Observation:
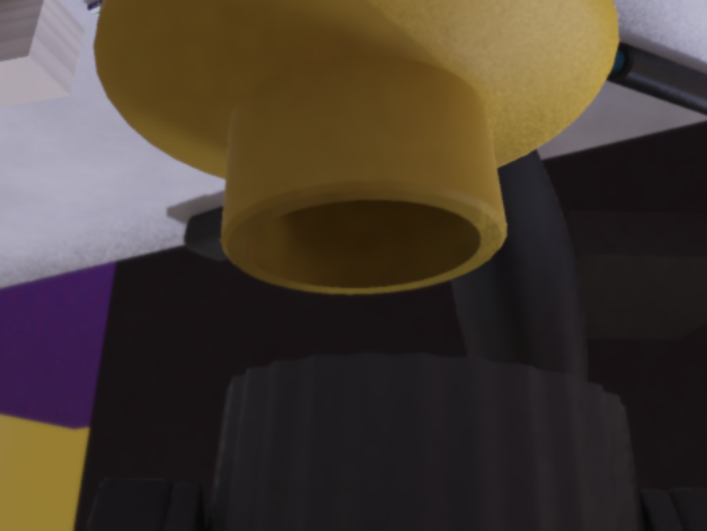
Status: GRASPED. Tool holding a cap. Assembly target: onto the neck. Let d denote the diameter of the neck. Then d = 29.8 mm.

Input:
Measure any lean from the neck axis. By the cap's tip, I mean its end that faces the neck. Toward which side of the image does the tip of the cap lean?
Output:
Right
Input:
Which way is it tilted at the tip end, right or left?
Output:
right
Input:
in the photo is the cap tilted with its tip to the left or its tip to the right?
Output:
right
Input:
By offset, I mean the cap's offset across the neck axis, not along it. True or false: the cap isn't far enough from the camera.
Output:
False
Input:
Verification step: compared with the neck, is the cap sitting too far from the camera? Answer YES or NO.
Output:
YES
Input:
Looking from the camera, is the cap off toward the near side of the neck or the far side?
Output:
Far side
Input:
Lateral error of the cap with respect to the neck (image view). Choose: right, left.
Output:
Right
